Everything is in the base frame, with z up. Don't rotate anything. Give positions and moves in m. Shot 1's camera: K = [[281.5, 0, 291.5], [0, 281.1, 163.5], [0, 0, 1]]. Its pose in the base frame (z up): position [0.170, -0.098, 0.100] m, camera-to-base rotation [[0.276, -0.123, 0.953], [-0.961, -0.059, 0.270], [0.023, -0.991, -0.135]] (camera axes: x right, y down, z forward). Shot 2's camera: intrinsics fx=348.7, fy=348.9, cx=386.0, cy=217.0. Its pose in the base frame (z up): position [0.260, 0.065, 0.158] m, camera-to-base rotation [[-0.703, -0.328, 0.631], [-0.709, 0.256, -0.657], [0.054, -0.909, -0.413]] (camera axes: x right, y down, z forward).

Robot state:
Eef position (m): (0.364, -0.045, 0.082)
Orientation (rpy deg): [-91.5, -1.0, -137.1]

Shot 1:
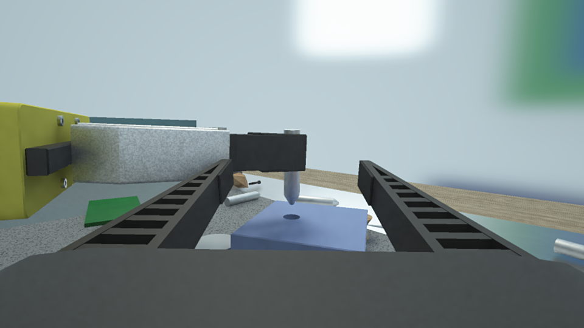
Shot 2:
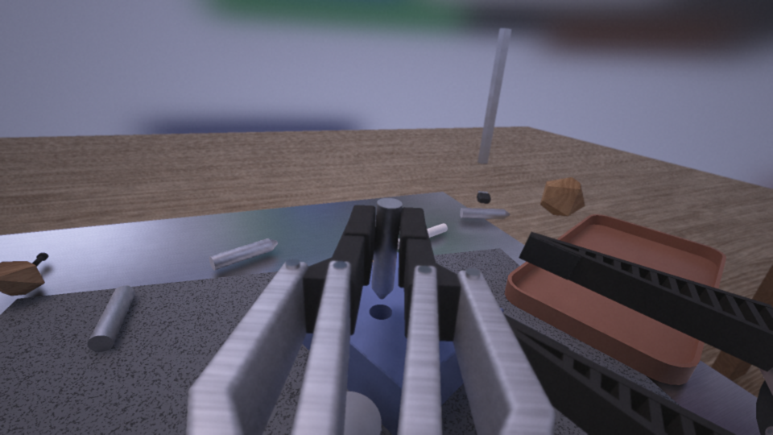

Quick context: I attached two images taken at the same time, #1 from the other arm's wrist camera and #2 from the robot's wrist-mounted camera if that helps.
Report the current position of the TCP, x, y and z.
(0.364, -0.045, 0.082)
